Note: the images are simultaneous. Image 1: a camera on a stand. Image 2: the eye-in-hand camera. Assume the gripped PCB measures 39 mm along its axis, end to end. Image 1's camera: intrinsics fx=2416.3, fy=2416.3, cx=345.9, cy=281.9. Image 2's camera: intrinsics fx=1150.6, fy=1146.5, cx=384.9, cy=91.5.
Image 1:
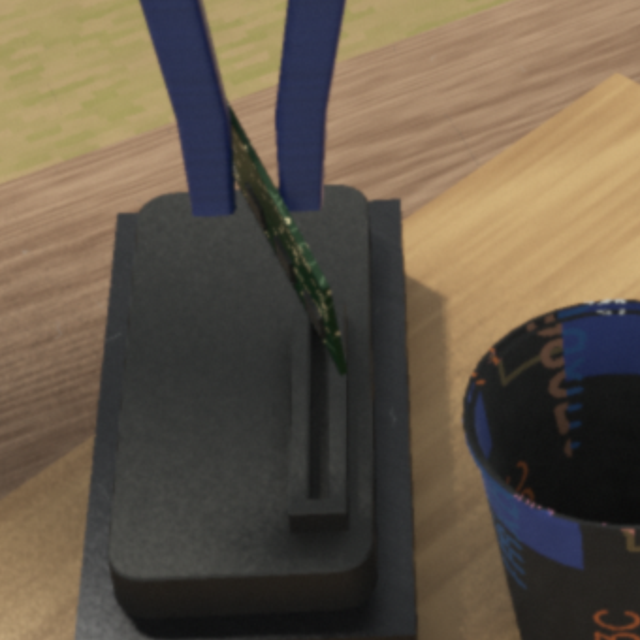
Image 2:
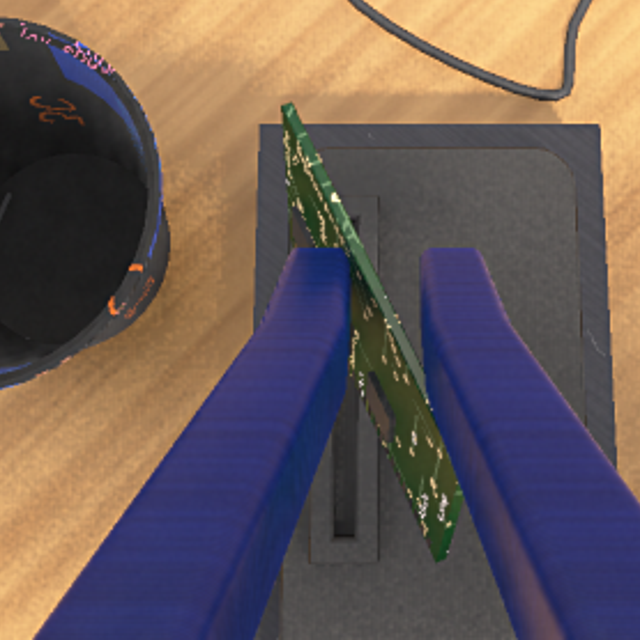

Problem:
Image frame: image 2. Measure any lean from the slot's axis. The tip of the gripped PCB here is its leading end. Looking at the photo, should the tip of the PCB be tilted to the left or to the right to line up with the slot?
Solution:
To the right.
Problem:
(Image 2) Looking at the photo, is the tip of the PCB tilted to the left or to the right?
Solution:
To the left.
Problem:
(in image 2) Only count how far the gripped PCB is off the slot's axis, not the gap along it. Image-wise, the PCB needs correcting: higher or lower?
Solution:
Higher
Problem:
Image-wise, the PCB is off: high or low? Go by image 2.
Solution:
Low
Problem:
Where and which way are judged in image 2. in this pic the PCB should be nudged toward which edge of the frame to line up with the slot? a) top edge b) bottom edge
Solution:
a
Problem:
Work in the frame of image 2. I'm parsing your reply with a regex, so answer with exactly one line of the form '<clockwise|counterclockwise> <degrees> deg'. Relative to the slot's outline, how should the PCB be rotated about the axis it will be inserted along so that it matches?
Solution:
clockwise 24 deg
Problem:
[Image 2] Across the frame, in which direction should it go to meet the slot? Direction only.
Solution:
left
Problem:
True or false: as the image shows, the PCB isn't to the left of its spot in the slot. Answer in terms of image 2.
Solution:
True
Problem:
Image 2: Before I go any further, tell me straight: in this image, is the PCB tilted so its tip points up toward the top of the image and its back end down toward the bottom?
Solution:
No
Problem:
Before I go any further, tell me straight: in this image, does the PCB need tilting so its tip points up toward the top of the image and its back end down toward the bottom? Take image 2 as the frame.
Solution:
Yes
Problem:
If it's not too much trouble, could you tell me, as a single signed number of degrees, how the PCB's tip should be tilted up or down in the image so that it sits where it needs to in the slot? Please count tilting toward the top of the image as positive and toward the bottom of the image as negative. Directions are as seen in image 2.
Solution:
+21°
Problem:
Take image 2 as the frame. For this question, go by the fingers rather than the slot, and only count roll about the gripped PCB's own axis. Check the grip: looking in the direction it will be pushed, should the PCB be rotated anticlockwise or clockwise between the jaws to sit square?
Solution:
It should be rotated clockwise between the jaws.
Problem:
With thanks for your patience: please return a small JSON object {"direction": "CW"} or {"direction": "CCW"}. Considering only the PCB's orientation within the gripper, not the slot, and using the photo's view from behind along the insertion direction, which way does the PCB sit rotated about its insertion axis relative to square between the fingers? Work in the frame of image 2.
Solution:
{"direction": "CCW"}
